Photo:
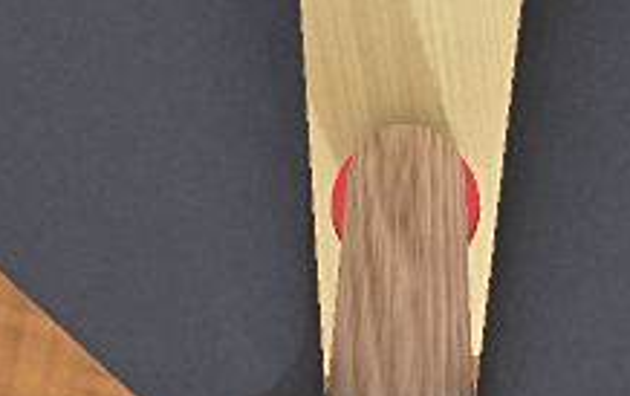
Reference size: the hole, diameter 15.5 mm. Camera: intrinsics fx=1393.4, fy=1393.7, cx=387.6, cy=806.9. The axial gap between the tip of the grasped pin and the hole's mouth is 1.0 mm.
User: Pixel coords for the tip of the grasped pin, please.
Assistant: (405, 185)
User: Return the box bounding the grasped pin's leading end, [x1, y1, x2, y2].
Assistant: [346, 123, 465, 242]
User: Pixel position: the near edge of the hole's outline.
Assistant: (407, 131)
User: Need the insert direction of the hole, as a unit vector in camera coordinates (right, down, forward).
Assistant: [0.02, -0.73, 0.68]
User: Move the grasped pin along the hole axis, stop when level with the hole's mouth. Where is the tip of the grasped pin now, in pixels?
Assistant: (406, 180)
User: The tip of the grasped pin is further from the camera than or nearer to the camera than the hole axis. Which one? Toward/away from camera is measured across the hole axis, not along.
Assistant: Nearer
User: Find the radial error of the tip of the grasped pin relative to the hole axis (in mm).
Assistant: 2.9 mm
